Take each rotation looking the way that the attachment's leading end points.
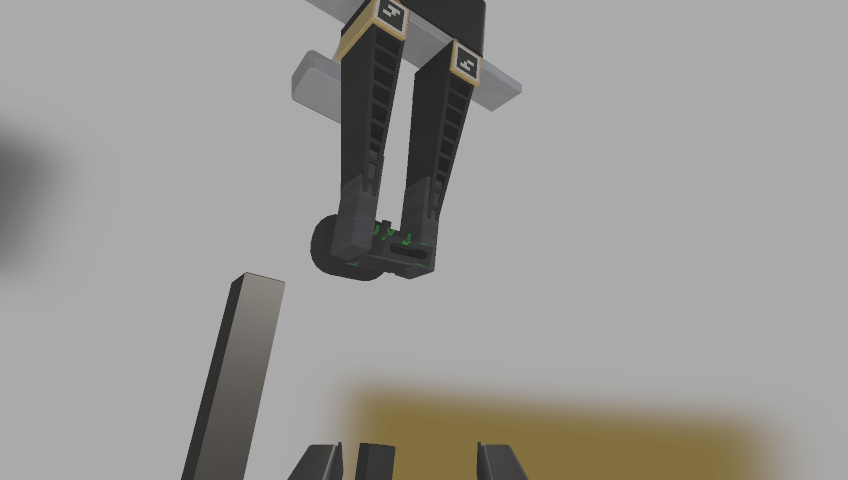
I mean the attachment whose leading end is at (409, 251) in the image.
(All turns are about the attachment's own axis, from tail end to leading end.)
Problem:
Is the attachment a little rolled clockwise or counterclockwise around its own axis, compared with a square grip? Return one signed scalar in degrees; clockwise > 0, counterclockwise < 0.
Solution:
5
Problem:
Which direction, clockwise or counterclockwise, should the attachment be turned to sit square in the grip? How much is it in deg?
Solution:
5° counterclockwise
